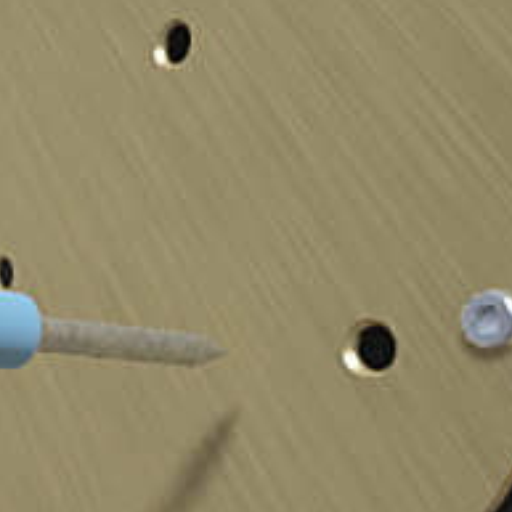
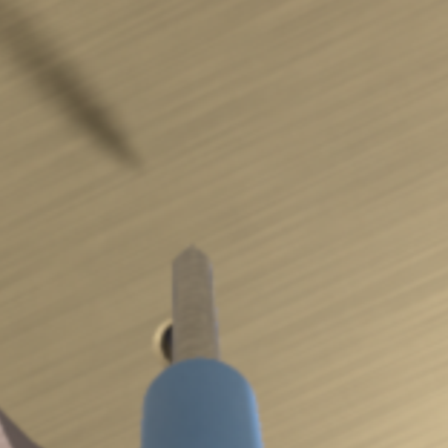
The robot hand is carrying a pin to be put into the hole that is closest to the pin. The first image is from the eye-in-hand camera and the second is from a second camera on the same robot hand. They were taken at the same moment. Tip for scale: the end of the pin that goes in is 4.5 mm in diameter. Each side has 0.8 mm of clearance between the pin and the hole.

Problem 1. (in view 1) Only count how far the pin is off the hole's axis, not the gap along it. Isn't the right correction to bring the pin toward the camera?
Yes
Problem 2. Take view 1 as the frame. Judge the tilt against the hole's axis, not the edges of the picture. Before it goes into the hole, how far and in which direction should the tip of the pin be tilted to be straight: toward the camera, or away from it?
9° toward the camera
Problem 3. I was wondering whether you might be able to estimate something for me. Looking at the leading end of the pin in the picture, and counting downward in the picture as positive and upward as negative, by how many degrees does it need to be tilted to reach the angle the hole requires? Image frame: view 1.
-6°
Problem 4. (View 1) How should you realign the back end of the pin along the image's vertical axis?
Tilt it down
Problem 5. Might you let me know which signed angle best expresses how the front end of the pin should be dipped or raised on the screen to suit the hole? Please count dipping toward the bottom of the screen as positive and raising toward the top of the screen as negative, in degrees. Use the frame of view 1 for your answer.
-6°
